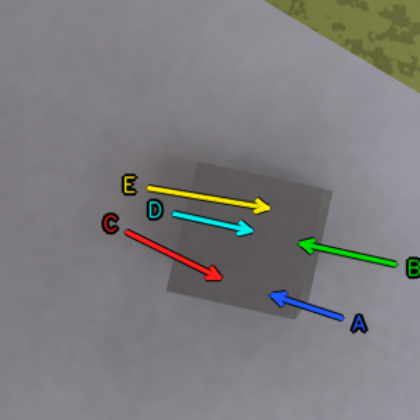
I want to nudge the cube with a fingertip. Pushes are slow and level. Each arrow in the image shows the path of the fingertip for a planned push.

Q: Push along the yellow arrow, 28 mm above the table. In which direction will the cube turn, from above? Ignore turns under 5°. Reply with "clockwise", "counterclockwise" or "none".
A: clockwise
